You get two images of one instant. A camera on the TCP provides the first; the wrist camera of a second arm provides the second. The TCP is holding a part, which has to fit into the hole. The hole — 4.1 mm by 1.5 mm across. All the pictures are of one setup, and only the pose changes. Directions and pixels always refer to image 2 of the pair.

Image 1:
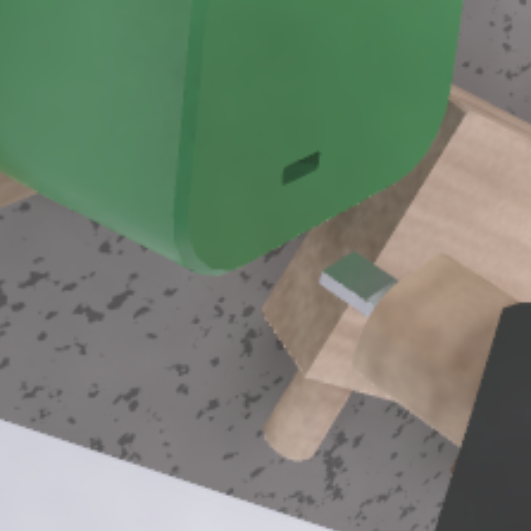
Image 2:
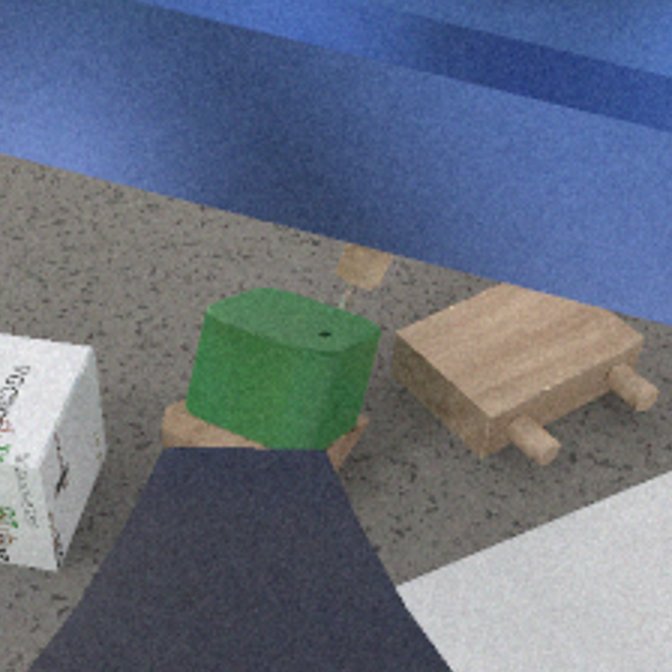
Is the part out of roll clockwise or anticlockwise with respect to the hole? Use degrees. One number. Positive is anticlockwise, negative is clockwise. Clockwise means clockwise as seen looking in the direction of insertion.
0
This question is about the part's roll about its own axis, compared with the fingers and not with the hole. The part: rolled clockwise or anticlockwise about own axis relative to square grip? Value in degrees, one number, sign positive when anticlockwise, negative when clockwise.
-17
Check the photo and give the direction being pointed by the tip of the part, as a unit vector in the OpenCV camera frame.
[-0.38, 0.84, 0.39]

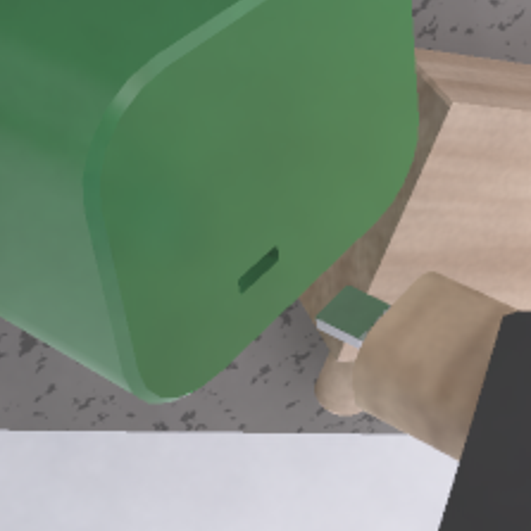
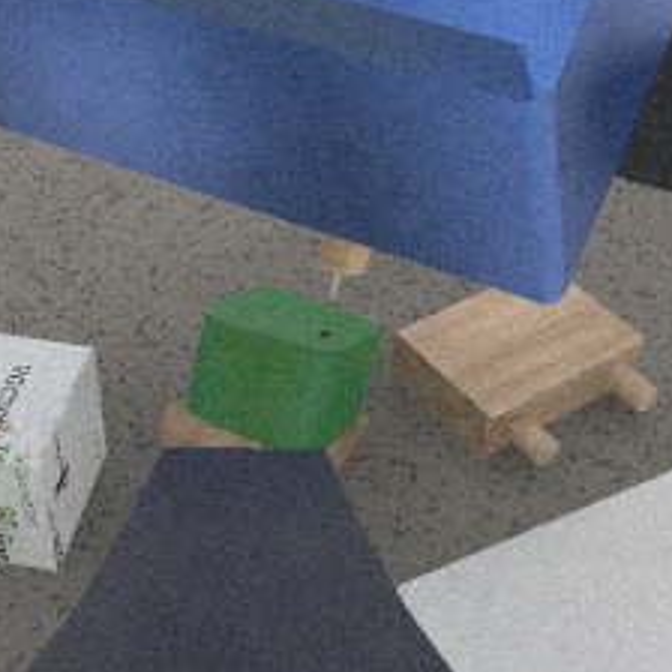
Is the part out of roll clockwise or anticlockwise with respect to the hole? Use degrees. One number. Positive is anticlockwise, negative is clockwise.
0
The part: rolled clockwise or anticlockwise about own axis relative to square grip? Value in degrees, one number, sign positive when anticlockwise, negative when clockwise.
0
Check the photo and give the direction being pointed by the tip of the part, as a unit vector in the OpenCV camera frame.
[-0.22, 0.91, 0.35]

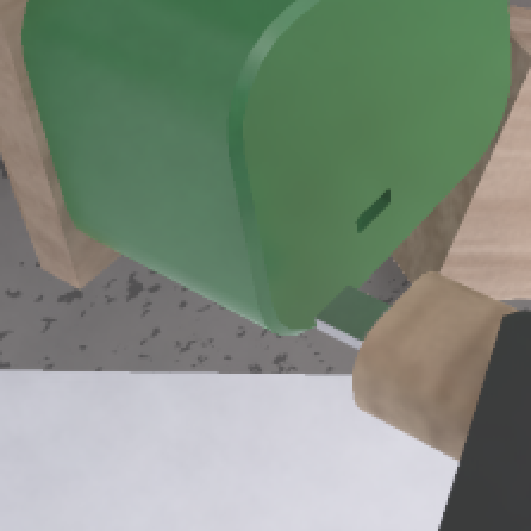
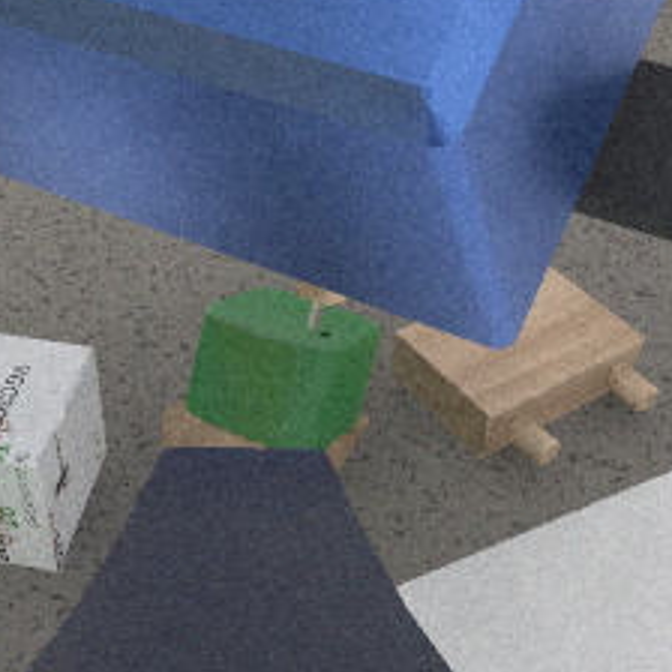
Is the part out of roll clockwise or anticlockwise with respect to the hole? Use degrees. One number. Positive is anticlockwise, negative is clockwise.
-2
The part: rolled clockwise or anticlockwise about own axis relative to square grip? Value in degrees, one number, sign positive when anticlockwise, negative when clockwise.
0
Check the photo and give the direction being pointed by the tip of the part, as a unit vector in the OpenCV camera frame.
[-0.22, 0.91, 0.35]

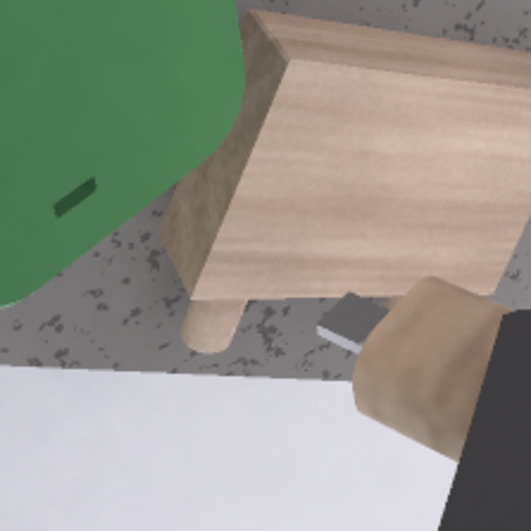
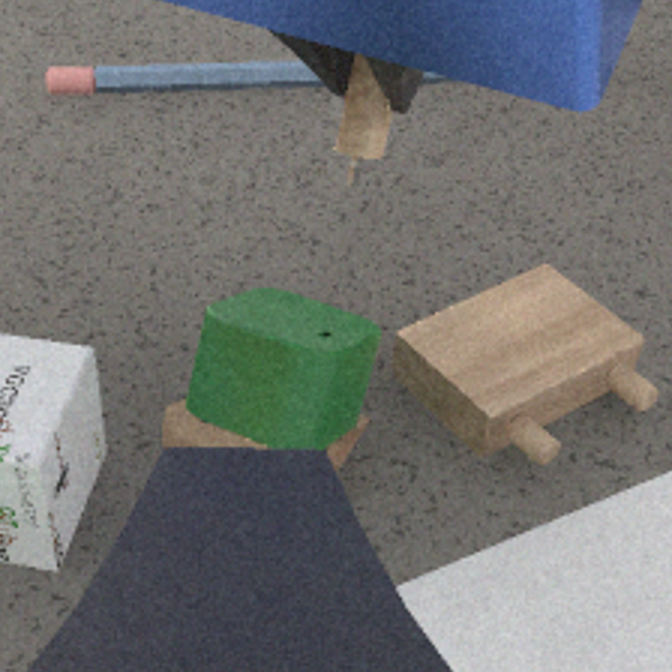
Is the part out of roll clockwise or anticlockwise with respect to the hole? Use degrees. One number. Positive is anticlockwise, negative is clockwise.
0
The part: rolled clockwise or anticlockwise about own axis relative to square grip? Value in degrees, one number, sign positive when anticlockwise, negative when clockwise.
0
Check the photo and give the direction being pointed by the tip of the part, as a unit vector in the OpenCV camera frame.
[-0.19, 0.92, 0.34]
